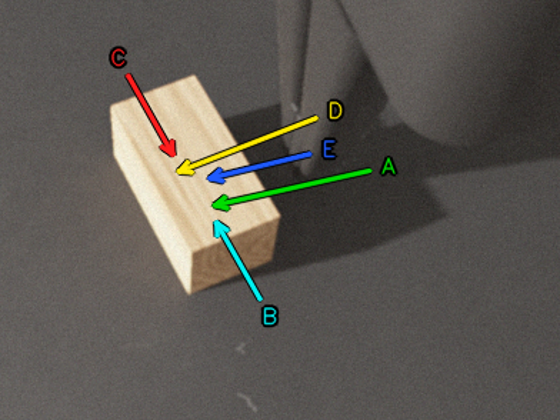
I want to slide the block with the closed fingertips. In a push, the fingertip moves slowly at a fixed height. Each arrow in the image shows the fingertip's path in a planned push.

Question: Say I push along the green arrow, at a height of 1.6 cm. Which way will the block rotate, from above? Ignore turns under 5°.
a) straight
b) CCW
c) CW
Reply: c
